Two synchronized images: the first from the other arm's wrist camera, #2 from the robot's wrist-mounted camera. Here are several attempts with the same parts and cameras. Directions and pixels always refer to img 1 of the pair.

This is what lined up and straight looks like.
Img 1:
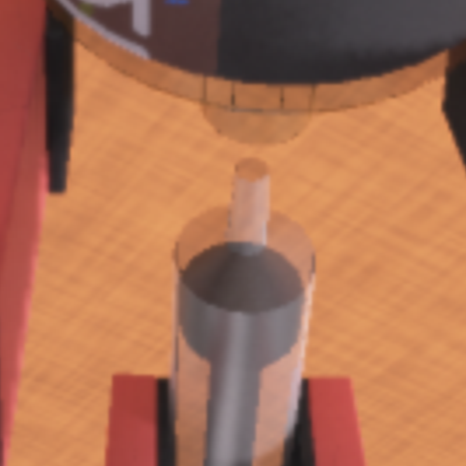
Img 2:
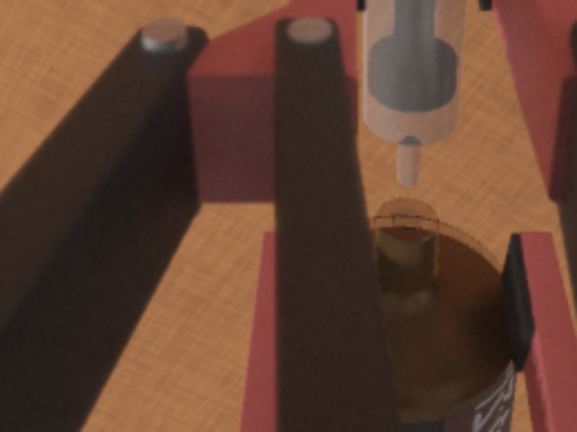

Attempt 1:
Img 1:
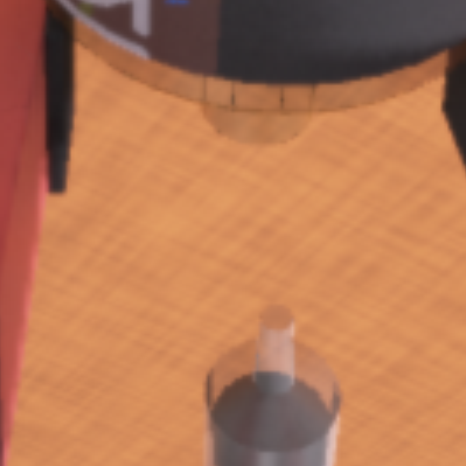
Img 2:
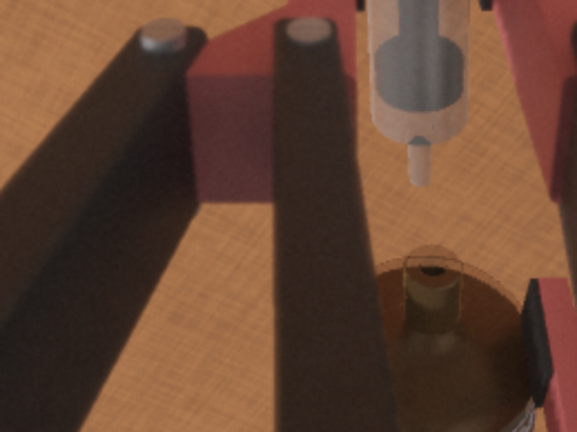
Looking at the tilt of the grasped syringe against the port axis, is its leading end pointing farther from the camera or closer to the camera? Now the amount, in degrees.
0°
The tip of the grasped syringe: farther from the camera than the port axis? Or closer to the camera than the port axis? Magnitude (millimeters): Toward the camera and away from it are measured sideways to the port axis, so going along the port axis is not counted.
Closer, 5.8 mm
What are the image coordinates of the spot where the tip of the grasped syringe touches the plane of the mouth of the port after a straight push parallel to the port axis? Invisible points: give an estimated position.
[295, 150]
